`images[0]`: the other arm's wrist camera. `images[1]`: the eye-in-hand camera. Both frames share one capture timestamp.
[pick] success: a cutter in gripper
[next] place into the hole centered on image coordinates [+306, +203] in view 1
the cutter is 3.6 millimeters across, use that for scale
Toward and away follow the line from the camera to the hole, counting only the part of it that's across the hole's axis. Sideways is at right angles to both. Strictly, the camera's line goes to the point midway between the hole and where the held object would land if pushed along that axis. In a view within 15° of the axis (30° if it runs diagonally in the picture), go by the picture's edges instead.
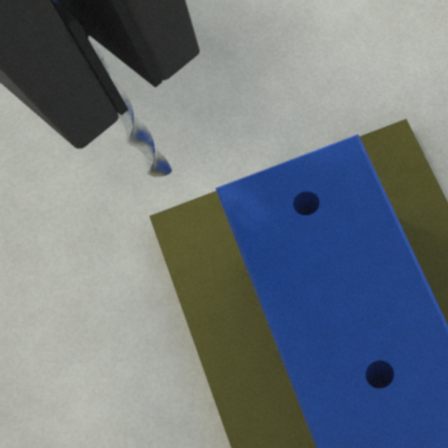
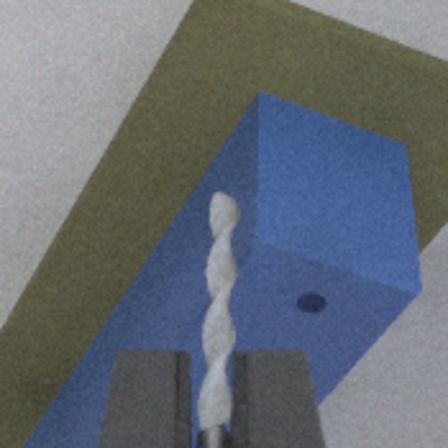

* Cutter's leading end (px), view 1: (160, 172)
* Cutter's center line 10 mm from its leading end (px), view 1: (138, 137)
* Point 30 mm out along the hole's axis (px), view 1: (276, 94)
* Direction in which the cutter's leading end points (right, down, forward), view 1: [0.03, 0.41, 0.91]
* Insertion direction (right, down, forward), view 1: [-0.01, 0.38, 0.92]
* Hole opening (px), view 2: (311, 303)
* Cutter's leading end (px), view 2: (225, 200)
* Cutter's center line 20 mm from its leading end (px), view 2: (219, 336)
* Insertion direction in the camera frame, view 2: [0.03, -0.63, 0.78]
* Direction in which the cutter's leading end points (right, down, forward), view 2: [0.04, -0.59, 0.81]
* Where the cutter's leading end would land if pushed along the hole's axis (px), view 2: (226, 195)
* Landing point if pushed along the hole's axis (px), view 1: (161, 174)
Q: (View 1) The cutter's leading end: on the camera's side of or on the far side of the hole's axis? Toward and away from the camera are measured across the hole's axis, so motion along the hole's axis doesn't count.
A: Far side
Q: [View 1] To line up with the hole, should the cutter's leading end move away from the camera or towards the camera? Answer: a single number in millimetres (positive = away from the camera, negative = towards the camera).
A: -14
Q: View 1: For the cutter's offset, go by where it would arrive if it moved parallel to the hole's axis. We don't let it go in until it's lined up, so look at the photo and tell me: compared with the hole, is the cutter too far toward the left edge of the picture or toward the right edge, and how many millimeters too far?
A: Toward the left edge, 18 mm
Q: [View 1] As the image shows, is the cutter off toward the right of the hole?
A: No
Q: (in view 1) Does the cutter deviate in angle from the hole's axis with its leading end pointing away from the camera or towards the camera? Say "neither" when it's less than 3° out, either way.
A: neither
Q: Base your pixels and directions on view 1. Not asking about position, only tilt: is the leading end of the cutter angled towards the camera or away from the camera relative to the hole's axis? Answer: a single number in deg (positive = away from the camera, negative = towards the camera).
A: -2
